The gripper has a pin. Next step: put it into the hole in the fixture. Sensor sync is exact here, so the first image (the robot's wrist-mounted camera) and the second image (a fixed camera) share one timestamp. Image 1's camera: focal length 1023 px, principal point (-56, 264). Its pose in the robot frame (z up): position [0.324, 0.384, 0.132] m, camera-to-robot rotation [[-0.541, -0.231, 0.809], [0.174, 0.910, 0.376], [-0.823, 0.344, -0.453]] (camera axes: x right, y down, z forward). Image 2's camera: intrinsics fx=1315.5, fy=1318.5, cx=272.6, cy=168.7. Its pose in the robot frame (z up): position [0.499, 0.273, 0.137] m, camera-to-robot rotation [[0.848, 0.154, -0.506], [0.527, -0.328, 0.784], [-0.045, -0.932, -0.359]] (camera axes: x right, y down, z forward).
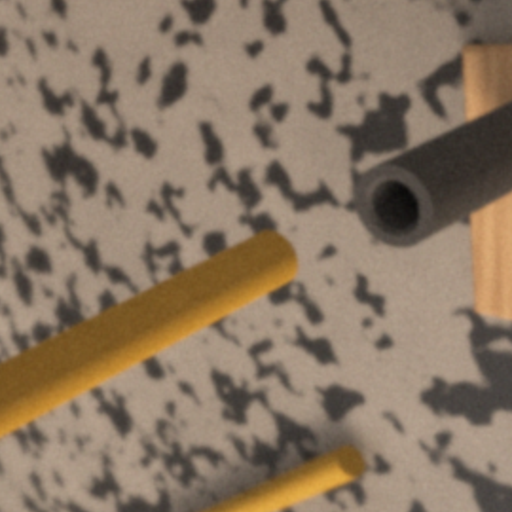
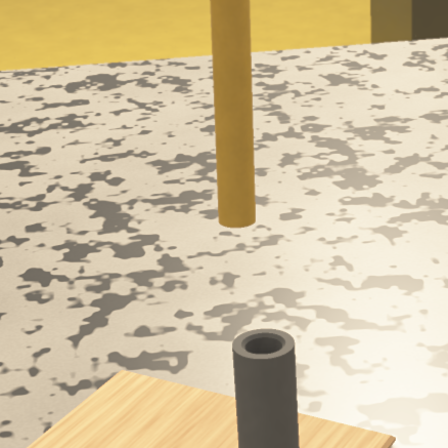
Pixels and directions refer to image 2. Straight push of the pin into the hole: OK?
No. Move the pin 3.1 mm to the right and 0.9 mm away from the viewer. Then push it straight in.

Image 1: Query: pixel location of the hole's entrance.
(392, 206)

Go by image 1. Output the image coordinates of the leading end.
(275, 256)

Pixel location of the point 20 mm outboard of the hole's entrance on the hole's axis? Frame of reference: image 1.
(275, 265)

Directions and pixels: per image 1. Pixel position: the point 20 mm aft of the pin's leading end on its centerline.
(131, 331)

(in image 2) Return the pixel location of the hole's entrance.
(263, 343)

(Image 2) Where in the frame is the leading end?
(237, 220)

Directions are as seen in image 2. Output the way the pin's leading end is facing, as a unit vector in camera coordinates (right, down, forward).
[0.02, 0.94, 0.35]

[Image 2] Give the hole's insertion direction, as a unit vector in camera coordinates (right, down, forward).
[0.05, 0.93, 0.36]

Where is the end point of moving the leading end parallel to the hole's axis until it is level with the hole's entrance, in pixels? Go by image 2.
(244, 347)

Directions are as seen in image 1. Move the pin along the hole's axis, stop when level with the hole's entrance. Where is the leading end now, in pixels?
(408, 189)

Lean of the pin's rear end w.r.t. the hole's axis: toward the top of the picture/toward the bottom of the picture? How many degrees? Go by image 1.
1° down
